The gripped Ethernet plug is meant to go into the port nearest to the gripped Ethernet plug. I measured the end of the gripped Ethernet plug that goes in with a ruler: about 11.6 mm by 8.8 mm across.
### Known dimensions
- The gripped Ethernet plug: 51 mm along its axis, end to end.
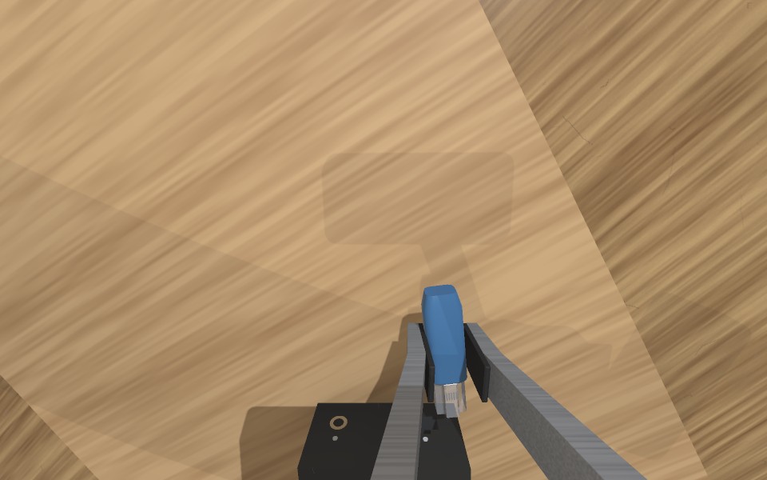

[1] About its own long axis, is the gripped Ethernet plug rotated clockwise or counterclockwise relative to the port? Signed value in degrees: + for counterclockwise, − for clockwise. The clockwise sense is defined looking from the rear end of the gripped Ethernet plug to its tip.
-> 3

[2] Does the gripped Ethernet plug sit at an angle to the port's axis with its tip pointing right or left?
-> Right

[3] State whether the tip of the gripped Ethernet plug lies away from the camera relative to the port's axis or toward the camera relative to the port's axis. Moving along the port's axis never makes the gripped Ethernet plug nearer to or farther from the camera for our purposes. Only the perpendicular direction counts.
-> Toward

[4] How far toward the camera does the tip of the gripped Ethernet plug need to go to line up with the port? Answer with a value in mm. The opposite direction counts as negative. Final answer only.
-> -3.2

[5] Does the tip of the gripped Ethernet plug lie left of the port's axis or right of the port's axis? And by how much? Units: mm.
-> Right, 10.9 mm

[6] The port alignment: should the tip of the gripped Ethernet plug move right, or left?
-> Left
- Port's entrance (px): (423, 423)
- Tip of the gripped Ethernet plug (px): (450, 407)
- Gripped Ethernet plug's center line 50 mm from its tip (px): (439, 292)
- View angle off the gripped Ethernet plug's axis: 49°
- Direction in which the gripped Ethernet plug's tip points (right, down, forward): [0.13, 0.97, 0.22]
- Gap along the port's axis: 11.9 mm
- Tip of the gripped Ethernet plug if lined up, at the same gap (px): (423, 399)
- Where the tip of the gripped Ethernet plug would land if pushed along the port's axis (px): (449, 432)
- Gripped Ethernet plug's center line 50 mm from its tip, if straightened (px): (452, 291)
